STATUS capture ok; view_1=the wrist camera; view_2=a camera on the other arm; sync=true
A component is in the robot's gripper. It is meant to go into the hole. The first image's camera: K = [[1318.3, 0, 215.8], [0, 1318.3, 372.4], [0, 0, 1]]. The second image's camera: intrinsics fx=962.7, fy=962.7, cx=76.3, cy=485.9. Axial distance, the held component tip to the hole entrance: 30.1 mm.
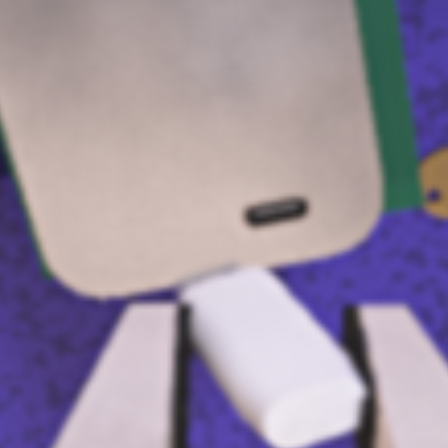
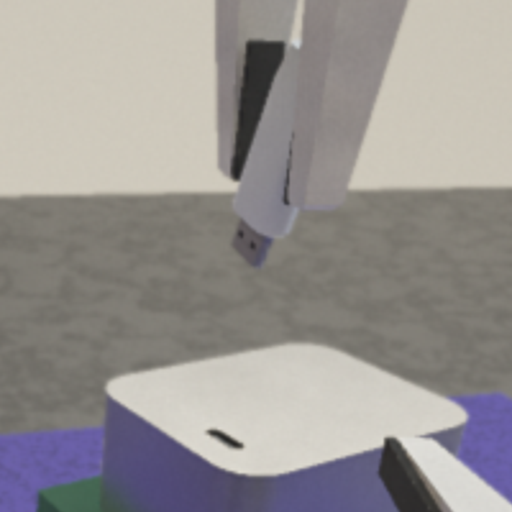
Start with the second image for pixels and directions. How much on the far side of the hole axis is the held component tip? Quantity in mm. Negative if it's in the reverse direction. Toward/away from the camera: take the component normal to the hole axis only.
10
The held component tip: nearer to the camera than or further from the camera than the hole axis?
further
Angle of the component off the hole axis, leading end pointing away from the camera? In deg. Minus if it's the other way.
13
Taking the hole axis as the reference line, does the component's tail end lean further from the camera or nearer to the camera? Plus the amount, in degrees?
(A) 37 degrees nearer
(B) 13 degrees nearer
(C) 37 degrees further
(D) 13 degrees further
B
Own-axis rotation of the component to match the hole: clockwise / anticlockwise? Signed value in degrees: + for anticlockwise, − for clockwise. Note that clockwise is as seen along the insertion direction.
1
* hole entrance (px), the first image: (276, 212)
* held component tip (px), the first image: (208, 278)
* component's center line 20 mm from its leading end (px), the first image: (265, 349)
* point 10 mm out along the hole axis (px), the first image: (279, 243)
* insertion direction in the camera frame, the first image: [0.00, -0.51, 0.86]
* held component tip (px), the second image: (246, 256)
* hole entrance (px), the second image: (225, 439)
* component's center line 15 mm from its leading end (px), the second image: (275, 175)
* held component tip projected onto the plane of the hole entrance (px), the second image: (226, 415)
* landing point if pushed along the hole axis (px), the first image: (209, 179)
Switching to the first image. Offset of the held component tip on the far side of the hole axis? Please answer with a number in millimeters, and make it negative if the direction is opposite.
-5
